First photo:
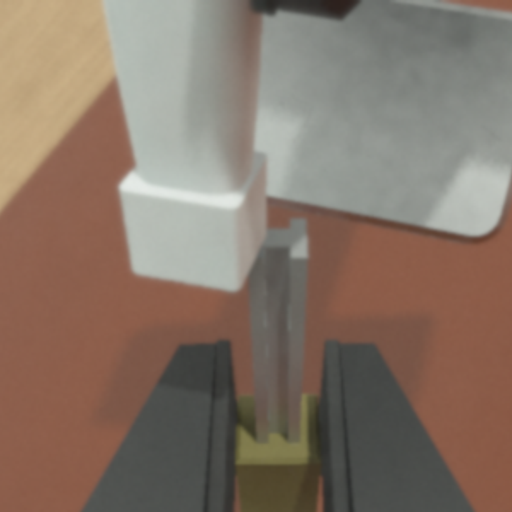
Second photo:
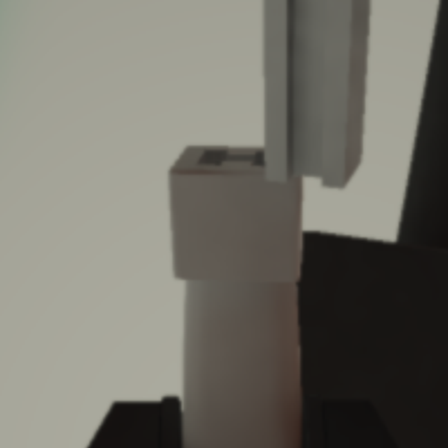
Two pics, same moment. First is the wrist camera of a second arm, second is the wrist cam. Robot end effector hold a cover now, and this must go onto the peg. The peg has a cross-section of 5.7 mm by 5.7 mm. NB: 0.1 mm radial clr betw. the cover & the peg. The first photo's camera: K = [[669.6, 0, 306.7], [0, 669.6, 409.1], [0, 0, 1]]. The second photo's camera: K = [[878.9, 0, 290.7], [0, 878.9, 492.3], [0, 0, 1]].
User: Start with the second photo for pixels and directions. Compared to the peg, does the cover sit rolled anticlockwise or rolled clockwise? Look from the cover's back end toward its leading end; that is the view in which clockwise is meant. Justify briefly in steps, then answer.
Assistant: Across its leading end, its midline runs from [175, 156] to [303, 159]
Matched to the peg, that would run from [179, 153] to [300, 162]
So it's rolled about 14° clockwise
So: clockwise

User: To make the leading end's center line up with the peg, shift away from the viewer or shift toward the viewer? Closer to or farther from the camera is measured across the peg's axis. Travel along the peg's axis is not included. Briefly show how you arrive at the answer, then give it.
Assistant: The second photo: leading end at [239, 157], peg at [314, 170]
The first photo: leading end at [202, 254], peg at [277, 237]
Let g be the gap along the axis, d the offset away from the second photo's camera, and s the offset to the right in the second photo
s ≈ -5.6 mm
In the second photo it looks -0.9 mm out along the axis: 0.94 g - 0.34 d - 0.01 s = -0.9
In the first photo it looks -1.5 mm out along the axis: 0.76 g - 0.62 d - 0.19 s = -1.5
Solving: g = 0.9 mm, d = 5.2 mm
So: toward

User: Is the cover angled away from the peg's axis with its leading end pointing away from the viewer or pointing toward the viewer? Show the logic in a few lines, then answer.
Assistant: Leading end at [239, 157]
20 mm back along its center line: [242, 392]
If it were straight, that would be at [246, 377]
The difference has a component of 17.0 px toward the viewer
At about 6.01 px/mm, that's 17.0 / 6.01 = 2.8 mm
Its back end leans asin(2.8 / 20) = 8° that way, so its leading end points away from the viewer
So: away
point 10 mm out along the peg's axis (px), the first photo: [276, 144]
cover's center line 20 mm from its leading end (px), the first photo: [185, 12]
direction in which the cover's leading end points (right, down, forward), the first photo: [-0.06, 0.69, 0.73]
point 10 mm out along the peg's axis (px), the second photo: [311, 296]
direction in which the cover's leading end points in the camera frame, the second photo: [0.02, -0.85, -0.52]
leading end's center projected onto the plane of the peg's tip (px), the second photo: [238, 146]
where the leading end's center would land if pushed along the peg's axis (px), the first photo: [203, 260]
